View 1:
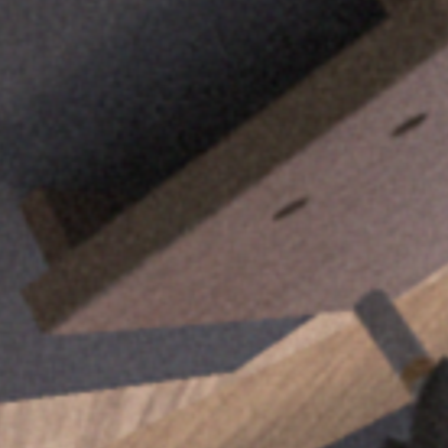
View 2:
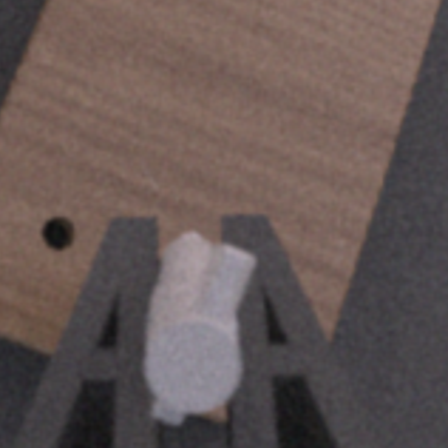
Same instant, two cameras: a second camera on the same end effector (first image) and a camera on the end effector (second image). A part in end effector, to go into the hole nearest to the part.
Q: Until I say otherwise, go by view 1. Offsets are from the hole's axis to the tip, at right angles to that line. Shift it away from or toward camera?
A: Toward
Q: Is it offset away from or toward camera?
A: Away
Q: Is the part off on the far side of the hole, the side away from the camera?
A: Yes
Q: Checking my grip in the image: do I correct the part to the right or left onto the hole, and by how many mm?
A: Left, 2 mm
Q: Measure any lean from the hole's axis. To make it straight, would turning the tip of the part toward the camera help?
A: Yes
